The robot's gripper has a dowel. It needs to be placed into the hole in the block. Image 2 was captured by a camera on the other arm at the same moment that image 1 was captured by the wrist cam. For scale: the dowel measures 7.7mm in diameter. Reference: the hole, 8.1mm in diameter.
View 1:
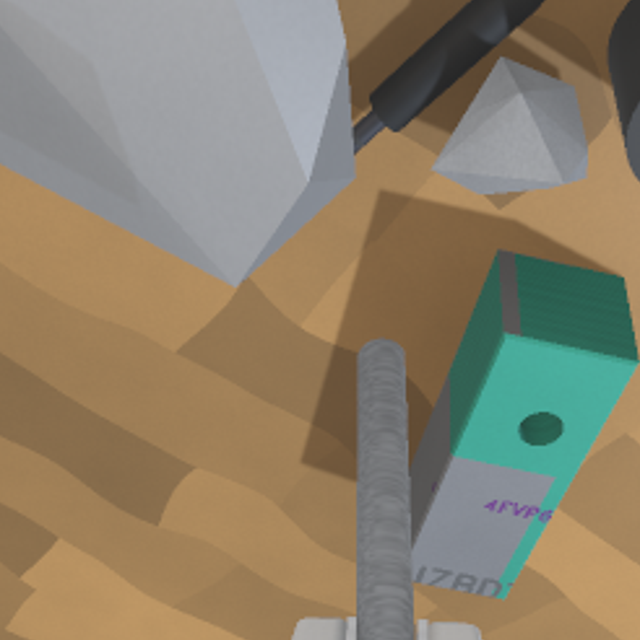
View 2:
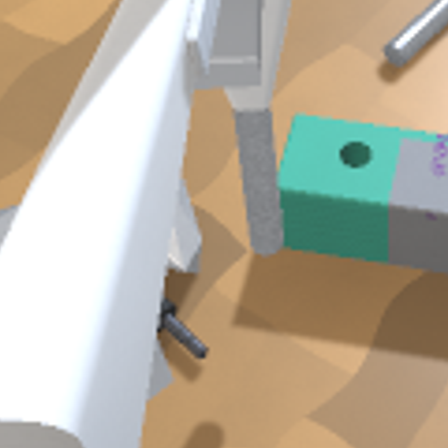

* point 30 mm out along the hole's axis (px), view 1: [551, 550]
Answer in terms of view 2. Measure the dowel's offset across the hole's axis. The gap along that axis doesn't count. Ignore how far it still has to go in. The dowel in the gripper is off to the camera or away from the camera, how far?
To the camera, 28.6 mm.
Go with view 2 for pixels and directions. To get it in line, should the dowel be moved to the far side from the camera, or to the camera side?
To the far side from the camera, 28.6 mm.
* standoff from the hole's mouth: 7.7 mm
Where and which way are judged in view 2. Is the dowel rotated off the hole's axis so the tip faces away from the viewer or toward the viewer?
toward
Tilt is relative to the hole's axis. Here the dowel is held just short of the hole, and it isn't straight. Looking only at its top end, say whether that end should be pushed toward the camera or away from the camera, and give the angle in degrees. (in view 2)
Toward the camera, 2°
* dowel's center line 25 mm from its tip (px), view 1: [382, 461]
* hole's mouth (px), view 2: [355, 154]
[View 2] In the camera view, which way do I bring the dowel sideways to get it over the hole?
To the right
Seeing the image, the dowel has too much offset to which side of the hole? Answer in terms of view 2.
The left
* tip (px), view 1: [381, 357]
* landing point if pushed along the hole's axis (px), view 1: [382, 329]
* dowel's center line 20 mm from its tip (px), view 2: [260, 186]
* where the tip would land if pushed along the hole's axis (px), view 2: [269, 260]
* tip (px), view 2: [266, 241]
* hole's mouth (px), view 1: [540, 429]
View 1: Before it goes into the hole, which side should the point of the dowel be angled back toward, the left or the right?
It should be angled back toward the right.
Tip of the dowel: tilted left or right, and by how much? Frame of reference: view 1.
Left by 2°
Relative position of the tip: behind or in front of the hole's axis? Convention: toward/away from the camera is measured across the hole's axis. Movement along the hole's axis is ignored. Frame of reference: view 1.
in front
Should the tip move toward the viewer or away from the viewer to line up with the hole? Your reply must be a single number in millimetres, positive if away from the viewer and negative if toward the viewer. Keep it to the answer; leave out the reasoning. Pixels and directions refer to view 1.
+24.5
